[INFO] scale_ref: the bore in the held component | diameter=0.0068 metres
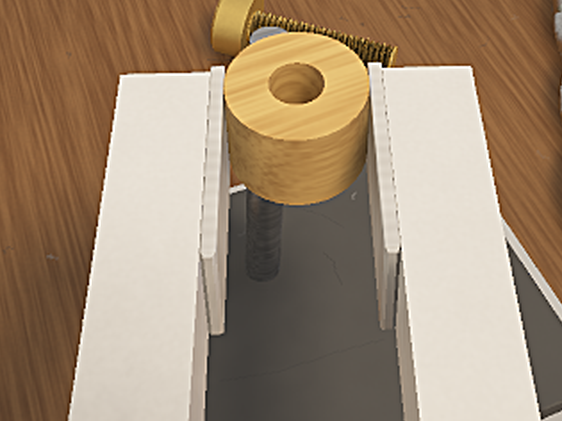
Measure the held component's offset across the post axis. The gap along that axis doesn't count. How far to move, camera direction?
25.7 mm away from the camera.

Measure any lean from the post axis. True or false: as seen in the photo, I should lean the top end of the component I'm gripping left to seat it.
False

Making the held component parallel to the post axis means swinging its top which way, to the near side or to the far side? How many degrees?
Far side, 1 deg

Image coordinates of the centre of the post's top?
(271, 40)

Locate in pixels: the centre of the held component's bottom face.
(298, 149)

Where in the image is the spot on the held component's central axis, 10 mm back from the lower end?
(296, 95)

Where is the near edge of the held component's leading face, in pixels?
(296, 206)

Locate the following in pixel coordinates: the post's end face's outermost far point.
(272, 26)

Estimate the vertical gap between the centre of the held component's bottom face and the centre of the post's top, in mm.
6.1 mm

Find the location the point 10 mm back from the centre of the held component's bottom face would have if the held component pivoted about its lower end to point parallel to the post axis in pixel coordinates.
(301, 94)

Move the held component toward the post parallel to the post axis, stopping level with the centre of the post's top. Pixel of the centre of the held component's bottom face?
(296, 180)

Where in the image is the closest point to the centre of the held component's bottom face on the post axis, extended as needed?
(272, 10)
